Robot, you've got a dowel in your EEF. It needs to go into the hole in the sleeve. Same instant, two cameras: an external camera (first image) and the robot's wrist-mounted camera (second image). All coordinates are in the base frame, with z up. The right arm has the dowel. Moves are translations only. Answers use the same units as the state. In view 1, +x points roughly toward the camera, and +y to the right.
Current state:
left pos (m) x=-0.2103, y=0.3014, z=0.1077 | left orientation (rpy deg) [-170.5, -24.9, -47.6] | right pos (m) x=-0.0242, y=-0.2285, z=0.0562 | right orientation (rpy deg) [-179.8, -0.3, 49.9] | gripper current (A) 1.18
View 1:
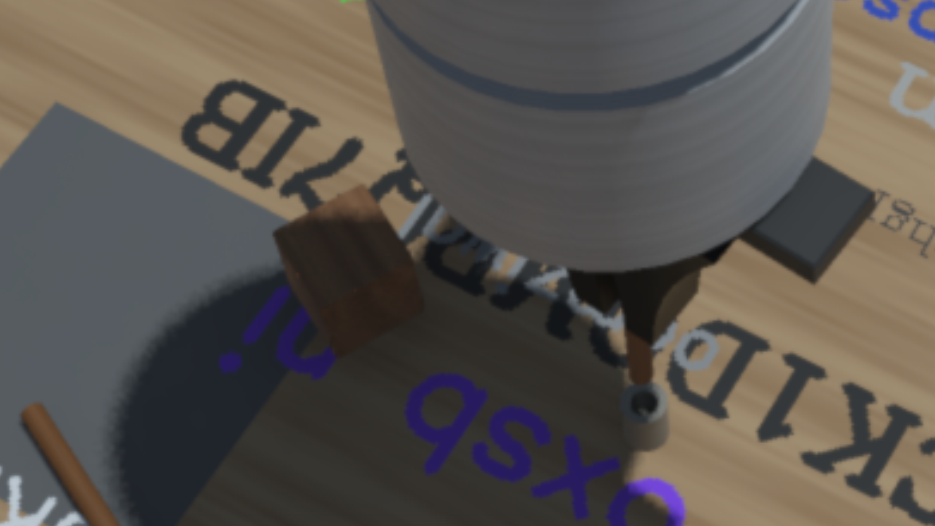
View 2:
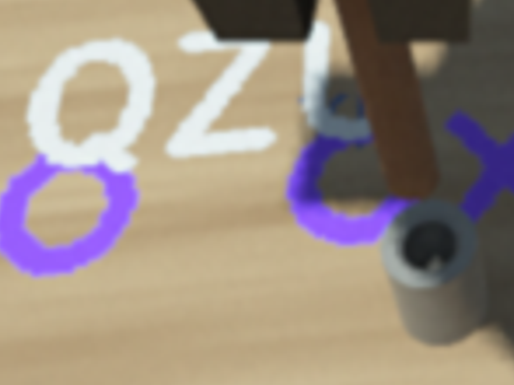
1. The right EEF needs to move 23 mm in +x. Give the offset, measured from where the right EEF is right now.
x=0.0230, y=0.0000, z=0.0000
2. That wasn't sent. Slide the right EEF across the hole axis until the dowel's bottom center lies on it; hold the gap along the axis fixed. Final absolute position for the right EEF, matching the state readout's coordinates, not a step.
x=-0.0242, y=-0.2285, z=0.0562
